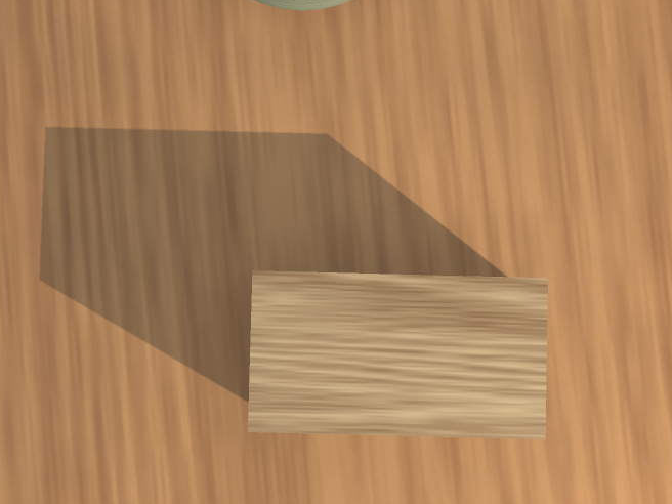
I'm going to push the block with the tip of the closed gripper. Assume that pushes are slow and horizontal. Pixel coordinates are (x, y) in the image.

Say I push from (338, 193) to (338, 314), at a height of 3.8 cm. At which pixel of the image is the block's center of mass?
(392, 349)

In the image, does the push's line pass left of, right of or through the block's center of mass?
Left of it

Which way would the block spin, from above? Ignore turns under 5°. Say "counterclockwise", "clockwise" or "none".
counterclockwise
